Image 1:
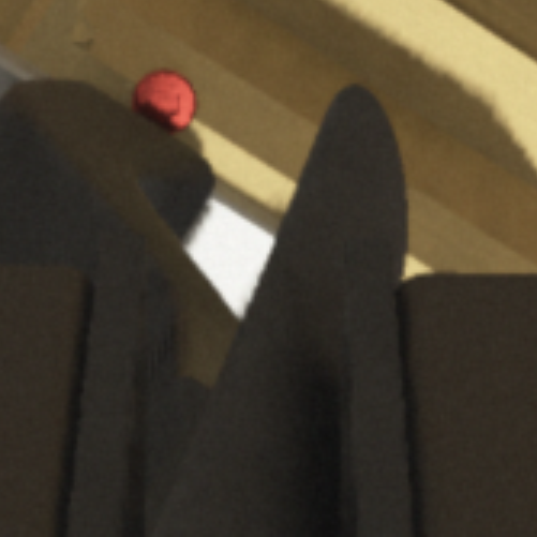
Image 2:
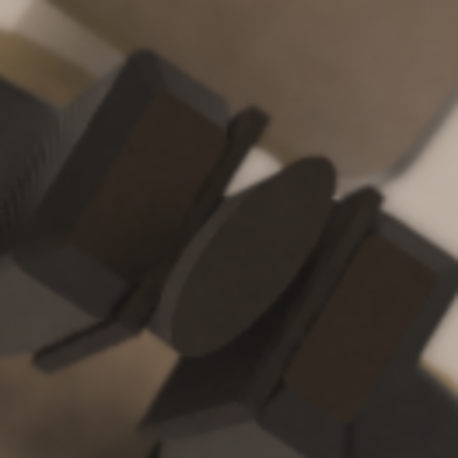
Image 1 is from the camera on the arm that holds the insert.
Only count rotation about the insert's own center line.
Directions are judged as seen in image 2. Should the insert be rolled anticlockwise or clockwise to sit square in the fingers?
Anticlockwise

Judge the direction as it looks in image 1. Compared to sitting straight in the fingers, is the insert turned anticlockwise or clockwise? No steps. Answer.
Anticlockwise

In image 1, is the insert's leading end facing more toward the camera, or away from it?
Away

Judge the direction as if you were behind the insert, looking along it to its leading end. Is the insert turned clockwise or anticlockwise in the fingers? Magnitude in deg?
4 deg anticlockwise

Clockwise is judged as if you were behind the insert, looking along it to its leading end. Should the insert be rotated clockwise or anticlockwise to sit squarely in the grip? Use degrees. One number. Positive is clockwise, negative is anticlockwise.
4
